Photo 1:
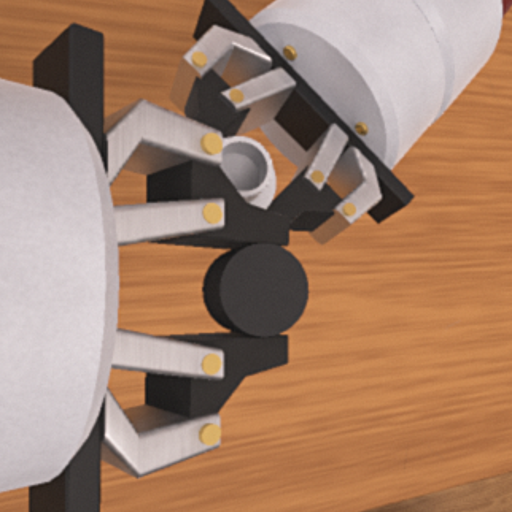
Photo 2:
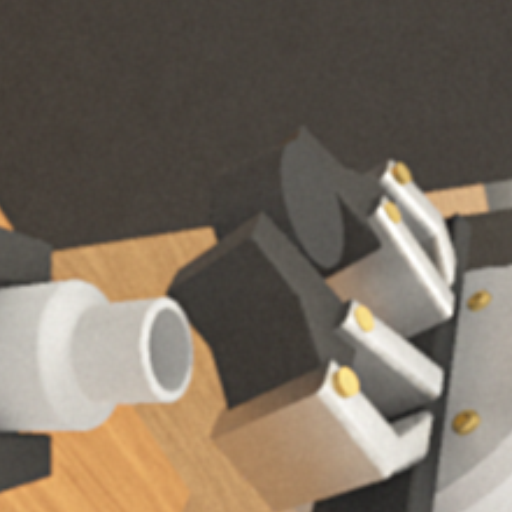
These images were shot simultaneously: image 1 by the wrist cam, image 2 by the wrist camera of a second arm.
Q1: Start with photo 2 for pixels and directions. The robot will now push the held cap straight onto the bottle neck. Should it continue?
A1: No. Tilt the held cap's rear end 9.6° down in the image and 6.1° away from the camera, pivoting on its leading end. Move the held cap 18.8 mm down in the image and 27.2 mm towards the camera. Then push it straight on.
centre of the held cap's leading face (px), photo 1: (245, 290)
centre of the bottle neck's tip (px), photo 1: (242, 166)
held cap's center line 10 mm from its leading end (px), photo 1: (259, 290)
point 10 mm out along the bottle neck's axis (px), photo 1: (248, 156)
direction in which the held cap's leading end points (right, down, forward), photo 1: [-0.56, 0.01, 0.83]
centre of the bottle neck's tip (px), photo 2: (169, 350)
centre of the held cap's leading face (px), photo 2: (243, 228)
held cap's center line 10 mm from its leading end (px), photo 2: (291, 211)
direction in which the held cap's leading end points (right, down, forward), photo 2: [-0.80, 0.19, 0.57]
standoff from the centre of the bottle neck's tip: 2.7 mm
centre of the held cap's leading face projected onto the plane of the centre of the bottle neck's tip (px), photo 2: (229, 230)
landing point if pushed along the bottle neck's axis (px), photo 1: (243, 290)
